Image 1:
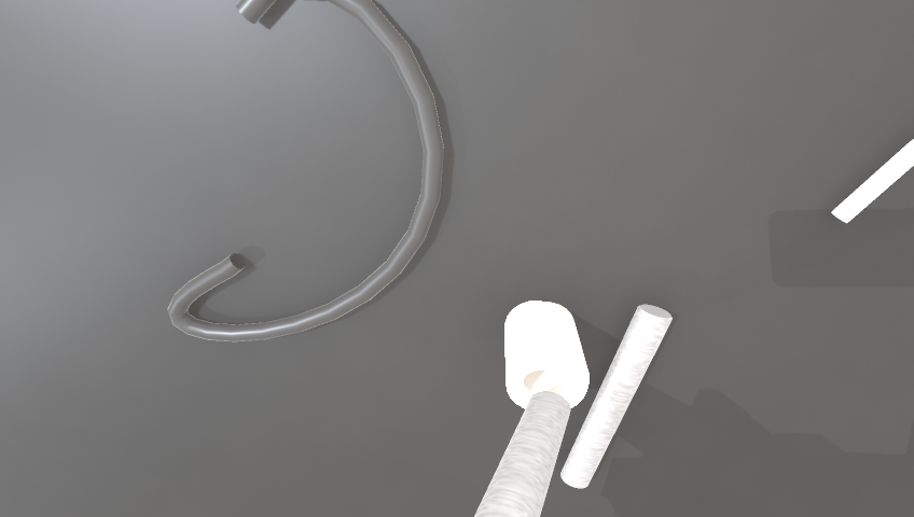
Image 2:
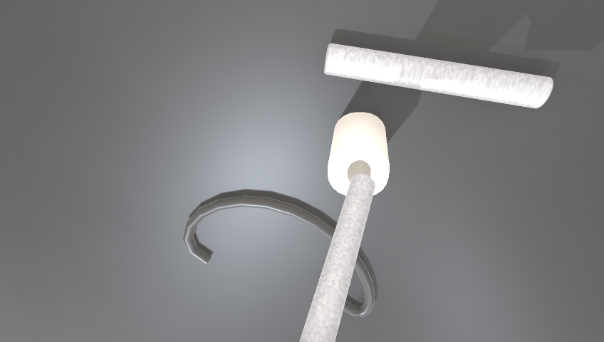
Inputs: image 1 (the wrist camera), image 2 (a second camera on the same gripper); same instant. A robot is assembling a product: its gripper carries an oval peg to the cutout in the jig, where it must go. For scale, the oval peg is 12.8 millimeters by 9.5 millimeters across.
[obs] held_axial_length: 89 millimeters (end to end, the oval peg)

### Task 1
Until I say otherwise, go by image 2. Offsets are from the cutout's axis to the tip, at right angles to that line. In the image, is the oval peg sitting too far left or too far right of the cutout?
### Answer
Right
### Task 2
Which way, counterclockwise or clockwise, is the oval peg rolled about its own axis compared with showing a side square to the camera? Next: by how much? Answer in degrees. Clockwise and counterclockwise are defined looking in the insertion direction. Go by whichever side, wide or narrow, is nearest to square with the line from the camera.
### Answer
counterclockwise, 12 deg
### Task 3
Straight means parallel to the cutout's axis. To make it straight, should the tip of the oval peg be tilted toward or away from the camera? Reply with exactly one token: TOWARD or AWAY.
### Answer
AWAY
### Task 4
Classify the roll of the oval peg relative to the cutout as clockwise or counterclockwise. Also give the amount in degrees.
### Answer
counterclockwise, 4 deg
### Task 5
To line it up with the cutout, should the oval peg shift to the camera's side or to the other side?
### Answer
the other side
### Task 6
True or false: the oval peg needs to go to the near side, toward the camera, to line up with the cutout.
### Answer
False
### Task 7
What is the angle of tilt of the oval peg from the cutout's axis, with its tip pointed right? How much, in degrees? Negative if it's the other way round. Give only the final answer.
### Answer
12
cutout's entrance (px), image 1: [544, 383]
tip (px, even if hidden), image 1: [550, 404]
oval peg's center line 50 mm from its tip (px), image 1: [509, 511]
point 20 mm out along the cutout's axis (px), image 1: [550, 429]
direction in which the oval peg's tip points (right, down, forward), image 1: [0.35, -0.18, 0.92]
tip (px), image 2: [363, 182]
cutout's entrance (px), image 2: [359, 174]
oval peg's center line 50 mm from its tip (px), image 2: [326, 310]
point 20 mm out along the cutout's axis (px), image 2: [358, 205]
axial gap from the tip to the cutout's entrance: 7.8 mm
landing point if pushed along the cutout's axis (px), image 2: [363, 171]
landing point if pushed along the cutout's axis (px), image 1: [547, 388]
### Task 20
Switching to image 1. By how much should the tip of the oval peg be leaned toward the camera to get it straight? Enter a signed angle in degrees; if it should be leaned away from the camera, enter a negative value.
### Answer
16°
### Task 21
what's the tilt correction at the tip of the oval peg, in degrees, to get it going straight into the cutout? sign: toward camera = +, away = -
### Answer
+16°
